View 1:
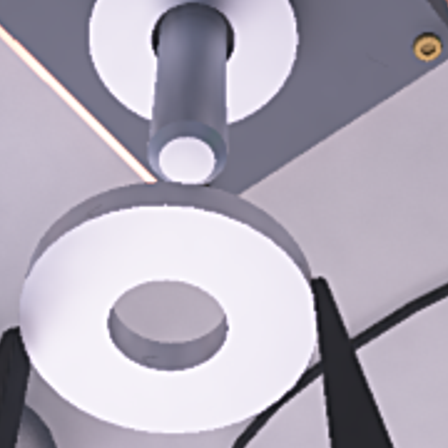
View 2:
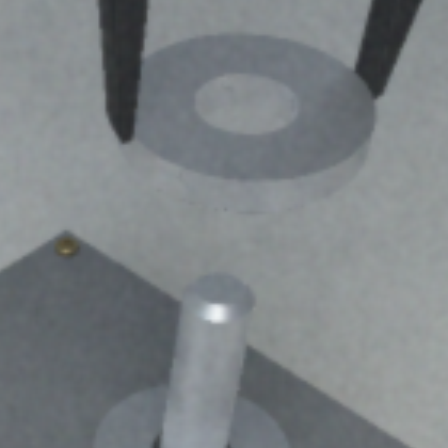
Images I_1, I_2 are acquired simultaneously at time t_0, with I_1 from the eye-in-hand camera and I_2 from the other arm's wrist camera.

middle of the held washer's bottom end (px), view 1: (170, 298)
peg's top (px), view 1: (187, 160)
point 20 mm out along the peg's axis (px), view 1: (183, 237)
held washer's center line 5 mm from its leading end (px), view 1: (168, 323)
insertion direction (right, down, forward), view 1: [0.01, -0.50, 0.87]
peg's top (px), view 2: (220, 288)
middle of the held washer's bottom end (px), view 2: (241, 135)
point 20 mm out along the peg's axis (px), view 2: (237, 192)
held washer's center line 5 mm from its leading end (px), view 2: (245, 107)
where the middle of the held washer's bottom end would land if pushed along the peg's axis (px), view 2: (214, 294)
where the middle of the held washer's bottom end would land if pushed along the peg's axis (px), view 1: (178, 168)
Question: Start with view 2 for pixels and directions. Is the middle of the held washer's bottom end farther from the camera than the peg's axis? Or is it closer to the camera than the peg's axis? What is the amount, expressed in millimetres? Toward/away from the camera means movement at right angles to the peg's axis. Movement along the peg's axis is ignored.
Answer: closer, 2 mm
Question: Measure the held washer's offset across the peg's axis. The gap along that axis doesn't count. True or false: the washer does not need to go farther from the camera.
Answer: False
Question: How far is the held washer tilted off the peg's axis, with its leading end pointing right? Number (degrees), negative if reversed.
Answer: 1
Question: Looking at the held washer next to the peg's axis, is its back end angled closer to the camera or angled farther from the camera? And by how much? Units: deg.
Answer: 0°
